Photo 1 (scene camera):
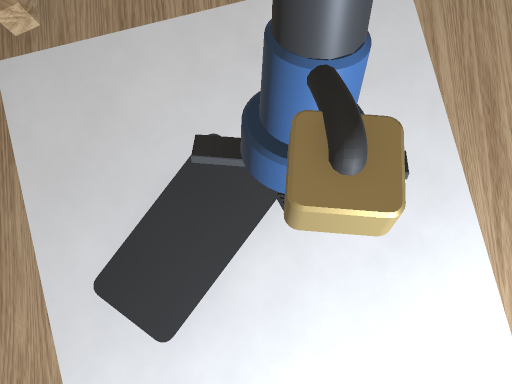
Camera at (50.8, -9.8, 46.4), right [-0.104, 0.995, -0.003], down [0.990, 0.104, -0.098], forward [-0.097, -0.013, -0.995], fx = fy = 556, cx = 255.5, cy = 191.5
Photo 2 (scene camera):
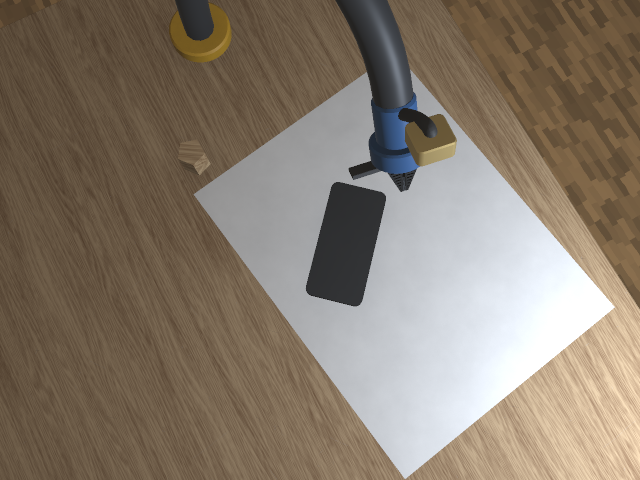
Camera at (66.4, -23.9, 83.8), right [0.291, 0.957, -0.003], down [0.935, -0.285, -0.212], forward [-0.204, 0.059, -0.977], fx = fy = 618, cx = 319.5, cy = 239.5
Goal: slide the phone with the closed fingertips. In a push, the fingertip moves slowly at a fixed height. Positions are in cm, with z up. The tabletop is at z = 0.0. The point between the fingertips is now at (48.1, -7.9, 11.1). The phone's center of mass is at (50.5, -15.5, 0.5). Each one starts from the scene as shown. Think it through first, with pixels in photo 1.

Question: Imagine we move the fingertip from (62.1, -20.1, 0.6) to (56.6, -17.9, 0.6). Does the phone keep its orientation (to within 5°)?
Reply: Center of mass: (189, 236)
Path: (115, 373) to (151, 307)
Looking along the push, its line passes 0.1 cm right of the center of mass.
That leaves almost no lever to turn it.
Answer: Yes

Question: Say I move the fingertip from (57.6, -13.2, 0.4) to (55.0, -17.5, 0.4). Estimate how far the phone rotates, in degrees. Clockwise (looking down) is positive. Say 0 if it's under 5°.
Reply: Center of mass: (189, 236)
Path: (207, 326) to (159, 288)
Looking along the push, its line passes 4.9 cm left of the center of mass.
Pushing on the left turns it clockwise.
Answer: 23

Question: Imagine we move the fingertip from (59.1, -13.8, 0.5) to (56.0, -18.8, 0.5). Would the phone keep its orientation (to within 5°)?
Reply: Center of mass: (189, 236)
Path: (198, 343) to (140, 298)
Looking along the push, its line passes 6.3 cm left of the center of mass.
Pushing on the left turns it clockwise.
Answer: No
